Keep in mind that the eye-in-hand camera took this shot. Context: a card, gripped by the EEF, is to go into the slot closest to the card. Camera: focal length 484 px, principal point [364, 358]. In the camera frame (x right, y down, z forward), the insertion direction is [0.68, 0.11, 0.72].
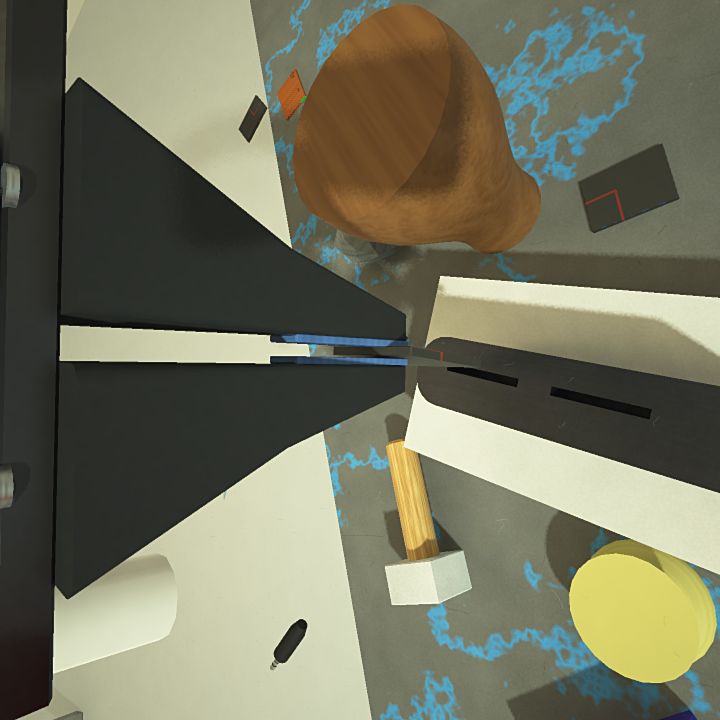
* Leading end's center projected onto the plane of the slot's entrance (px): [471, 368]
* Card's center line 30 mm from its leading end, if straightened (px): [371, 350]
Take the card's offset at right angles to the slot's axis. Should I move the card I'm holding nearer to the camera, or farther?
I should move it nearer.
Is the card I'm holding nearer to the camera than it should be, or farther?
It's farther than it should be.
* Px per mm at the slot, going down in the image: 3.3
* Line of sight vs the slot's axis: 30.1°
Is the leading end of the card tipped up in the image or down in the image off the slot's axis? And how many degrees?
Up, 0.3°
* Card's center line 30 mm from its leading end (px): [374, 351]
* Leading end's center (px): [442, 363]
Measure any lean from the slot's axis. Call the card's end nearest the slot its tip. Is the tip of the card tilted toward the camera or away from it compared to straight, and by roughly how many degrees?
Away from the camera, 2.2°
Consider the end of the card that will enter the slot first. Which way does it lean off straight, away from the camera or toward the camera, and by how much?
Away from the camera, 2.2°
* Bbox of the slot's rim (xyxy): [446, 362, 518, 387]
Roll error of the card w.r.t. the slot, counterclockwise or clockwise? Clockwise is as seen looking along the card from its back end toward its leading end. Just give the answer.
Counterclockwise
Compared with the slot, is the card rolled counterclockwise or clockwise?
Counterclockwise
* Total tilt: 2.2°
